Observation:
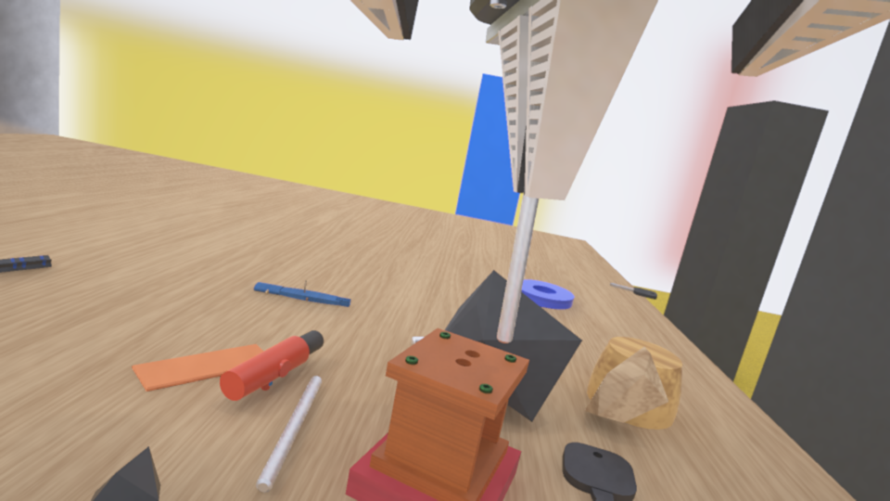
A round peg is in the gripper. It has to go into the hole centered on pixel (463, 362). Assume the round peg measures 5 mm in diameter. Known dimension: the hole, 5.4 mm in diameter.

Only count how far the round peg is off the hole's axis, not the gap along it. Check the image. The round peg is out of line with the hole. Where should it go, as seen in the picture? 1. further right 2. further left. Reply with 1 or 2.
2

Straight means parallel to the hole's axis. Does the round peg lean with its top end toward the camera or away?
away

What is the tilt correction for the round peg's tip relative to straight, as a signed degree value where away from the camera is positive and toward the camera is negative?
+2°

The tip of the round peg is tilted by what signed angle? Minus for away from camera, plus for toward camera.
+2°

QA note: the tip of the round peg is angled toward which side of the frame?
Right

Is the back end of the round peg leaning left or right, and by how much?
Left, 2°
